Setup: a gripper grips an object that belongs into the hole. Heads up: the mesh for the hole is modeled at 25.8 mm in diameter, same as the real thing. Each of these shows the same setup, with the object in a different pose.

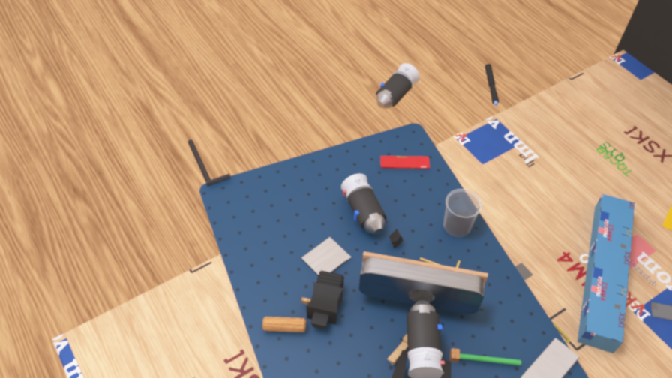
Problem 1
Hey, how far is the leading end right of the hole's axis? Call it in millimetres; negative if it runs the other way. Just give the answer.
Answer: 1.5

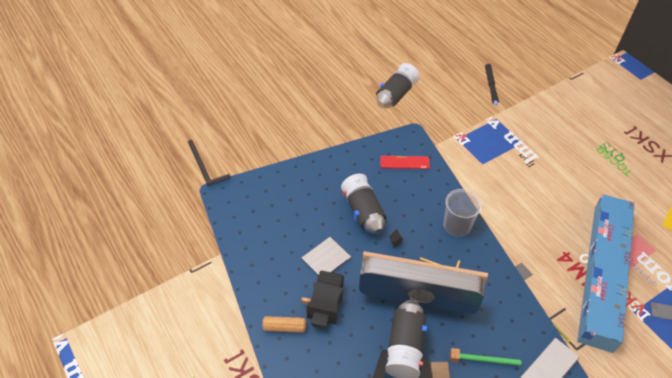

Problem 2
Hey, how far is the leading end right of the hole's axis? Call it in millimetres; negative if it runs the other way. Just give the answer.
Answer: -8.6

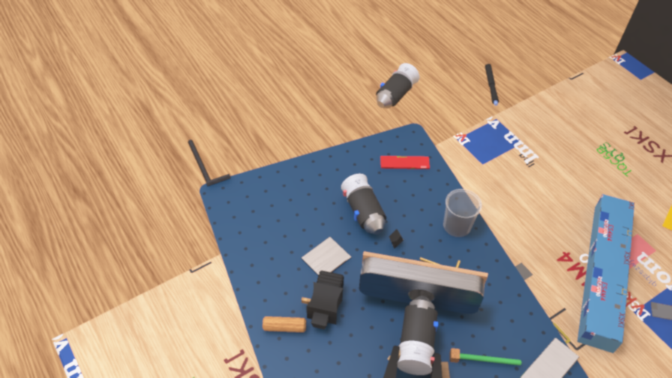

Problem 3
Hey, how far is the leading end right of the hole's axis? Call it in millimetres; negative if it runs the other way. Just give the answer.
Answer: 1.9

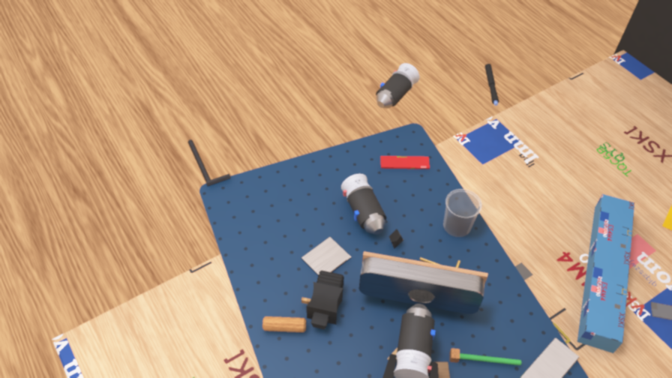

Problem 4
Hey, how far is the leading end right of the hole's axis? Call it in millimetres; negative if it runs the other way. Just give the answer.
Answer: 0.0

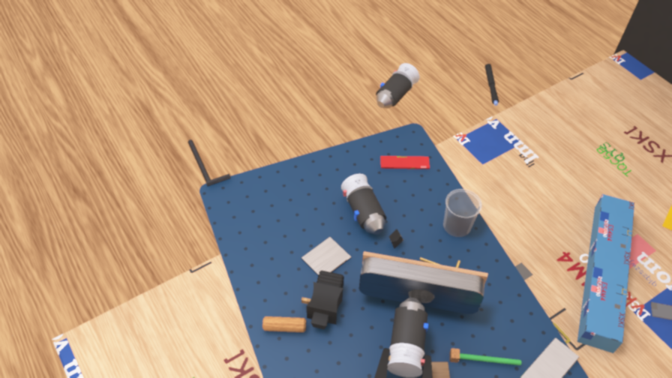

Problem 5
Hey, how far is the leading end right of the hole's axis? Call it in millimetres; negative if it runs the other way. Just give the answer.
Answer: -7.8

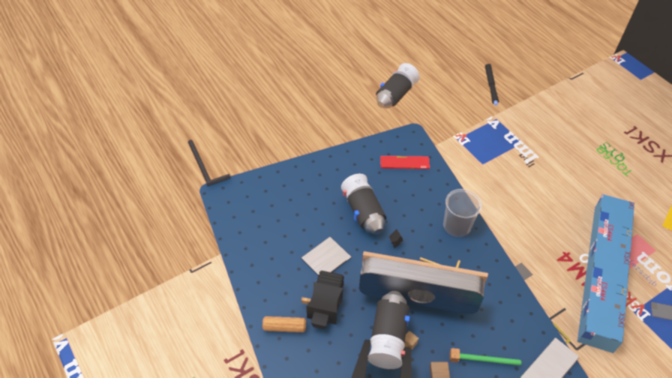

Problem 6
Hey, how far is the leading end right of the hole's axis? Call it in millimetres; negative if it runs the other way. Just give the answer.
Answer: -26.5

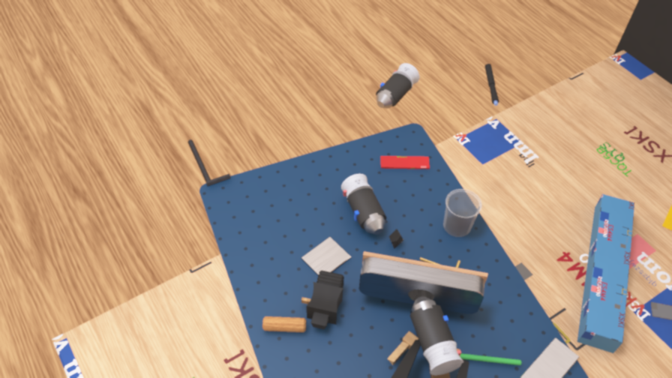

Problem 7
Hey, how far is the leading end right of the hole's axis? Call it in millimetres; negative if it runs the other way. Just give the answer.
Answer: -0.4

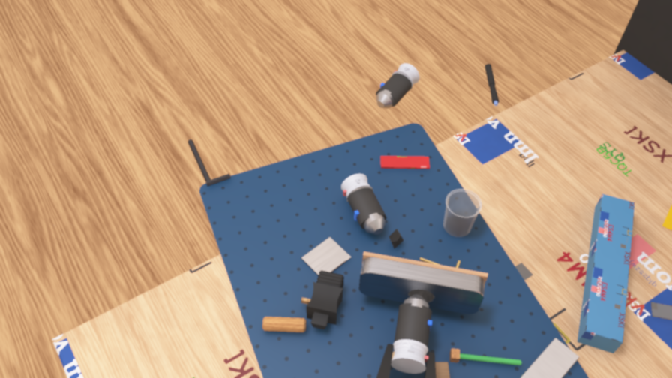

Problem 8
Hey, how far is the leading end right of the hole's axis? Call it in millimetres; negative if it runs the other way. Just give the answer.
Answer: -4.1
